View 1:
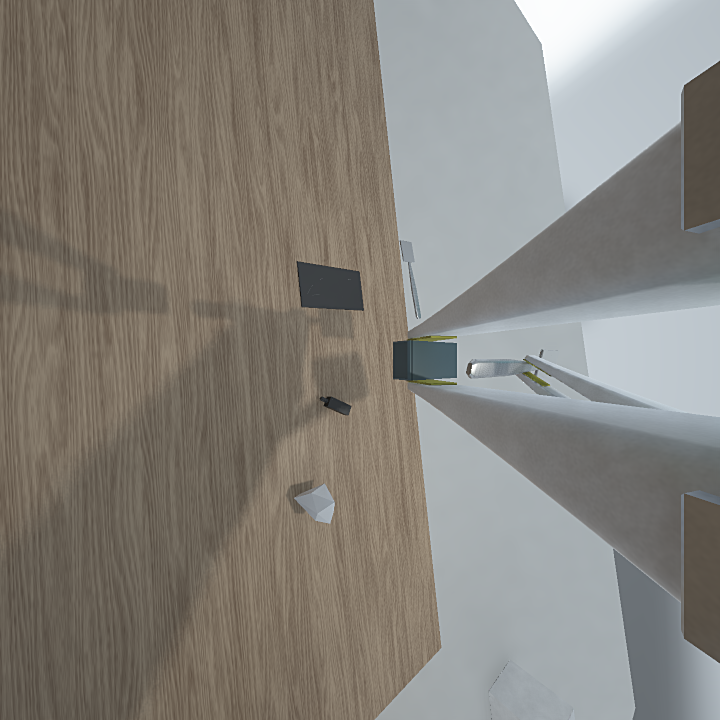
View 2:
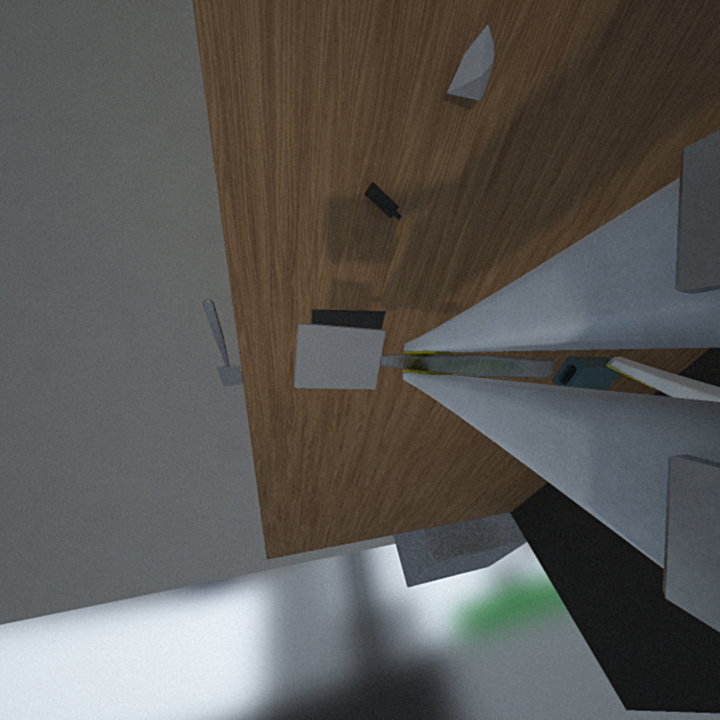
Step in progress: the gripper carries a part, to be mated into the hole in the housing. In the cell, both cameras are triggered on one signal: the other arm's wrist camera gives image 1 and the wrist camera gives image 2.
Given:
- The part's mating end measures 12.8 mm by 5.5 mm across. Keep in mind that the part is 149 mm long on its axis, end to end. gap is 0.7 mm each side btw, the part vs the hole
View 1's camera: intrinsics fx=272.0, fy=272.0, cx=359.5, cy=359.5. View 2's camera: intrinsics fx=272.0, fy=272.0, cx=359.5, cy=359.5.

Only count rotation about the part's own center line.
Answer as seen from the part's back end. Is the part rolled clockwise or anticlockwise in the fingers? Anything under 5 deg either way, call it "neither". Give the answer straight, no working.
Clockwise
